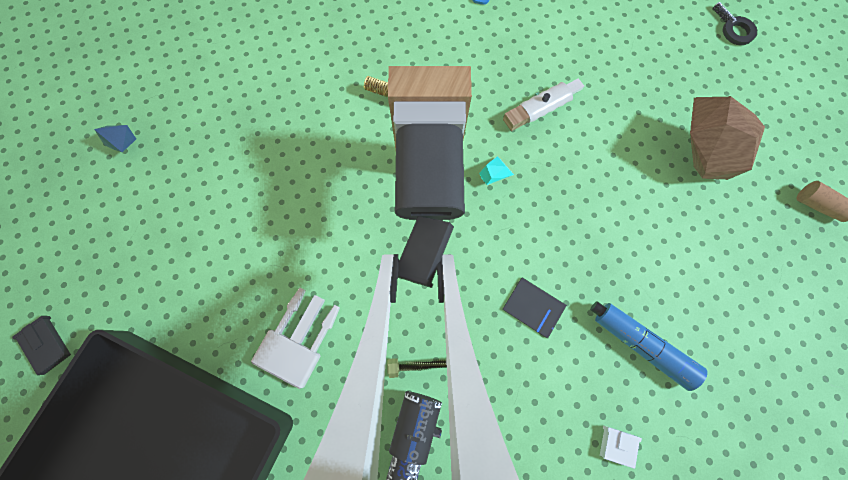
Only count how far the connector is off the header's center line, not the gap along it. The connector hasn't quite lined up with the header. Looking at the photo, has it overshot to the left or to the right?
It has overshot to the right.
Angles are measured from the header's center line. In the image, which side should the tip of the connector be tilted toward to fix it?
Left
